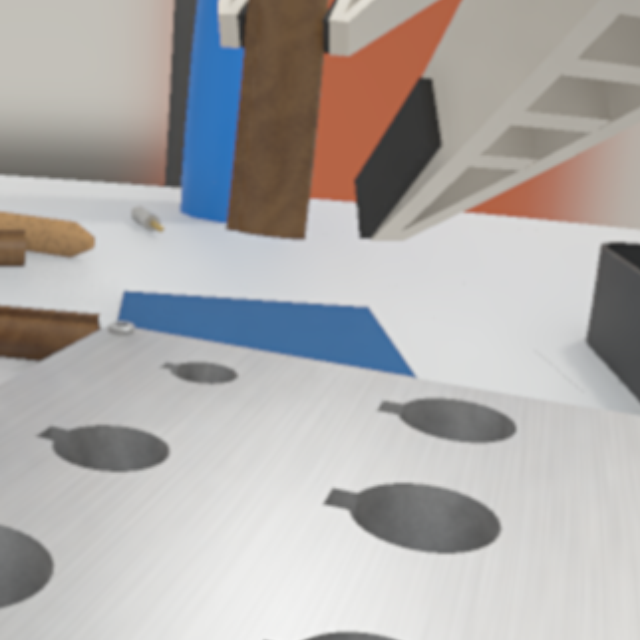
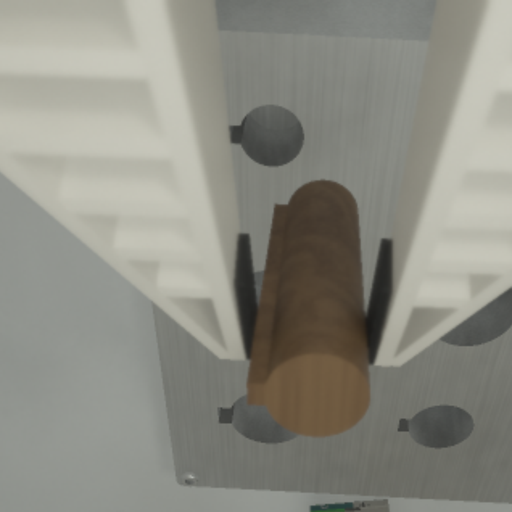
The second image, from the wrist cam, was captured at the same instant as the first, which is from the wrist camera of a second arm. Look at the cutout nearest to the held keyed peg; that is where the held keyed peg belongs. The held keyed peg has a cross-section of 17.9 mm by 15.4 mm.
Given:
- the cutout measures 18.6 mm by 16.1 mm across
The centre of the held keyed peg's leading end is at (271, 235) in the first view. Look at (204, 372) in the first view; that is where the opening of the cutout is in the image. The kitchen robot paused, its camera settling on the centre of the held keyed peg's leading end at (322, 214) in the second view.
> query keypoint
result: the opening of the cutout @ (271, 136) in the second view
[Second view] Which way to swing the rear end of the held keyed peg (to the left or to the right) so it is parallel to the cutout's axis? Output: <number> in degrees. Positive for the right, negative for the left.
+1
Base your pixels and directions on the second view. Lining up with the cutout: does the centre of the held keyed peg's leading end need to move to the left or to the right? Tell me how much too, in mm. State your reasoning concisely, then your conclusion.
Tip at (322, 214), cutout at (271, 136)
Gap along the axis ≈ 34.4 mm
Pushed straight in, it lands at (324, 139)
Its miss has a component of 53.1 px to the right
Scale that way ≈ 4.05 px/mm
Offset = 53.1 / 4.05 = 13.1 mm
Final answer: left, 13.1 mm
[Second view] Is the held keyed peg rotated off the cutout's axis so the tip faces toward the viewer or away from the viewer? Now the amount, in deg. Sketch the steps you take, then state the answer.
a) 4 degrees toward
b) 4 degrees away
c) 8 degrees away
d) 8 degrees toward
If it were straight, the held keyed peg would be seen about 32° from end-on
It's seen about 24° from end-on
Its rear end leans 32 - 24 = 8° toward the viewer, so its tip points away from the viewer
Final answer: c
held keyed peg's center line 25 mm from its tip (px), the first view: (283, 123)
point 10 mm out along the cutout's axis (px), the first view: (207, 331)
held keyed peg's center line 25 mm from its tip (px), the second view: (320, 271)
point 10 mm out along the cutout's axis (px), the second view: (268, 156)
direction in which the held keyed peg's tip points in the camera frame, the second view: [0.04, -0.61, 0.79]
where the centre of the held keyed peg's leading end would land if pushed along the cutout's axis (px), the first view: (257, 382)
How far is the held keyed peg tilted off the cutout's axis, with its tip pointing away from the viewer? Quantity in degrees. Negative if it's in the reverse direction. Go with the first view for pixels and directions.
-7
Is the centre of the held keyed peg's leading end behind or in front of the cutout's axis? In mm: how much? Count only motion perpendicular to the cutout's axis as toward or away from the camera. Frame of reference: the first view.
in front, 3.7 mm
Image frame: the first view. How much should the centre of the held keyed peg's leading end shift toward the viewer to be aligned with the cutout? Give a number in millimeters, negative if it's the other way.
-3.7
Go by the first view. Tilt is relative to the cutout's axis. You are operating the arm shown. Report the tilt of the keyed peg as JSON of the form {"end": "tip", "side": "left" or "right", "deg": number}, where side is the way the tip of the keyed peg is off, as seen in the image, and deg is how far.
{"end": "tip", "side": "left", "deg": 2}
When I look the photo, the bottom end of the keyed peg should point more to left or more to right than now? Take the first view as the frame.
right
